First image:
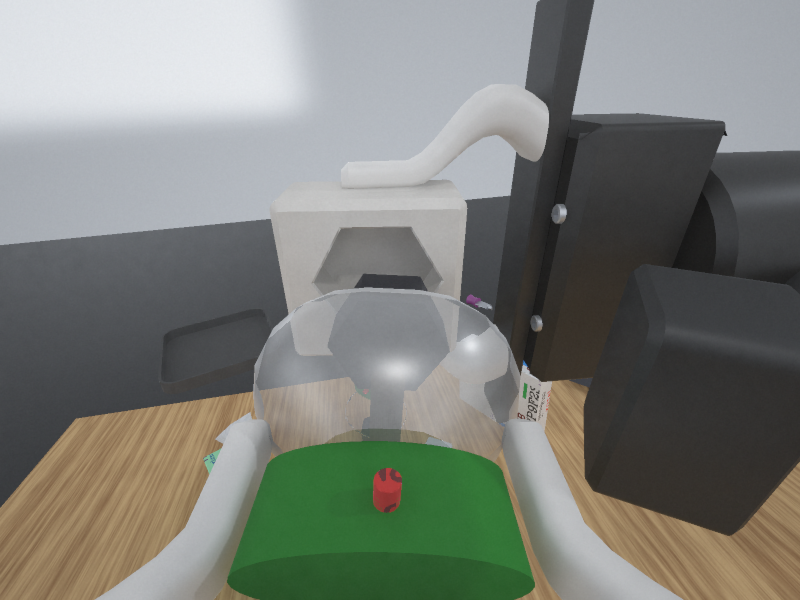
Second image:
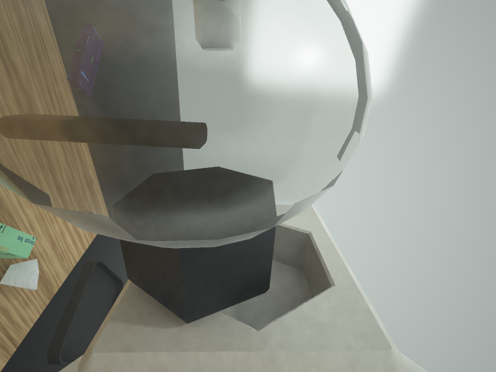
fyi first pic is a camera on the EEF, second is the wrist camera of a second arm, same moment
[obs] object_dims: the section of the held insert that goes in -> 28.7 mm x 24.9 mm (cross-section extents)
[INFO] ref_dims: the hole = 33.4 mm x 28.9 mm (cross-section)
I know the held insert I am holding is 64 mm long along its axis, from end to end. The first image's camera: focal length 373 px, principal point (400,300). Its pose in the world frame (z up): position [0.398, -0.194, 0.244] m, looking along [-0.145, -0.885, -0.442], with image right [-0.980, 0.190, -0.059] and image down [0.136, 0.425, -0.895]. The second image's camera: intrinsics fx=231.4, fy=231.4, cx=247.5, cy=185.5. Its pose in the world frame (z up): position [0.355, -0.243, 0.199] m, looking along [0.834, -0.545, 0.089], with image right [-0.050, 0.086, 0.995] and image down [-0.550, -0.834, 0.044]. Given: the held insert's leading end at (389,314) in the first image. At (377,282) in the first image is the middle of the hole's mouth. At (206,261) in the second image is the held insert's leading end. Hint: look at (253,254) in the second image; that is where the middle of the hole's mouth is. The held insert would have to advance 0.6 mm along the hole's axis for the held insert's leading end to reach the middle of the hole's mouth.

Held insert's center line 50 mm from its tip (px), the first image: (385,480)
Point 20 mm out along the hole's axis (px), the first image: (374,325)
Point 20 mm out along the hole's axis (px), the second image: (255,167)
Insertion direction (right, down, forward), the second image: [-0.01, 0.92, 0.40]
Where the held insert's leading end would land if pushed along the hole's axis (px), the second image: (207,263)
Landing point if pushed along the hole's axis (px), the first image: (389,313)
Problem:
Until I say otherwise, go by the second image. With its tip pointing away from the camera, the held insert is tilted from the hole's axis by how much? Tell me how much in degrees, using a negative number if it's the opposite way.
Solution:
0
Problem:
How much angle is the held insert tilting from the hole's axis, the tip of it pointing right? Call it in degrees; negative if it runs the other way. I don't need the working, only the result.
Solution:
-2
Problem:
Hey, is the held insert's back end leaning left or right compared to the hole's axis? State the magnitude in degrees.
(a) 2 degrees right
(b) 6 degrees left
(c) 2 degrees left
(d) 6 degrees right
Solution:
a
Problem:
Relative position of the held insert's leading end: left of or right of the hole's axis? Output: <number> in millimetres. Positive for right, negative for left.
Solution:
-9.7
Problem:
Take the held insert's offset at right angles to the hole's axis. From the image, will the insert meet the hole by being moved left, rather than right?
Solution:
No
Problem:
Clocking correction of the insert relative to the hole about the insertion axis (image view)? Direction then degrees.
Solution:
CCW 4 deg
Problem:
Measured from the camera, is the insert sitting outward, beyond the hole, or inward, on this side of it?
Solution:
Inward
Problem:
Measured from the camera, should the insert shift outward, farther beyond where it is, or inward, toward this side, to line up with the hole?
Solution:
Outward
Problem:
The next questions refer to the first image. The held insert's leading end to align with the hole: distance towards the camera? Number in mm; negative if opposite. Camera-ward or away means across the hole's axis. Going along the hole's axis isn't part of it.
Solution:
9.4
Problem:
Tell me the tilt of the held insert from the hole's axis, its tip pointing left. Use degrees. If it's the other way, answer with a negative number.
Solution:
-1
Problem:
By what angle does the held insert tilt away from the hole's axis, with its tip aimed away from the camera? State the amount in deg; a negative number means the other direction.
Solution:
2
